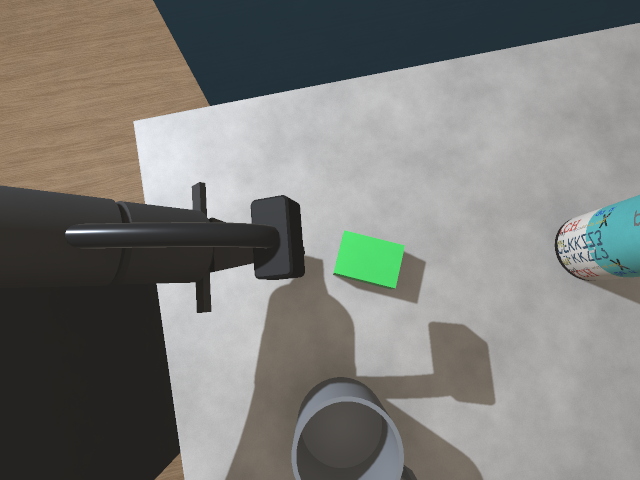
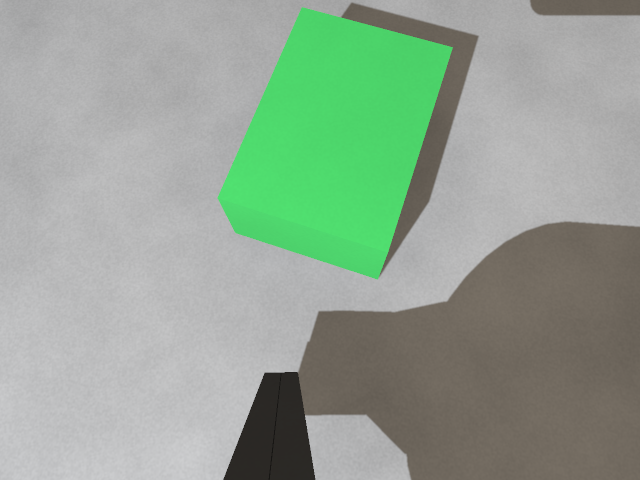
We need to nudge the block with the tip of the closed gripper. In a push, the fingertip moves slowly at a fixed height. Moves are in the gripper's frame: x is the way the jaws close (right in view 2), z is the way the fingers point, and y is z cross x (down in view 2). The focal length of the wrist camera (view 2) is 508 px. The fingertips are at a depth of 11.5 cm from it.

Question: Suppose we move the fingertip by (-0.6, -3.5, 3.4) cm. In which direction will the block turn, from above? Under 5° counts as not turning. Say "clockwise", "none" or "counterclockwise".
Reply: clockwise

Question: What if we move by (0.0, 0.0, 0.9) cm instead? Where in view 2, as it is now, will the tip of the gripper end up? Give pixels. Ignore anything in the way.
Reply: (285, 363)

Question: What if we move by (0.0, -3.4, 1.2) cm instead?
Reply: (279, 231)

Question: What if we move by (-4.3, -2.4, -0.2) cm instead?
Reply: (63, 307)
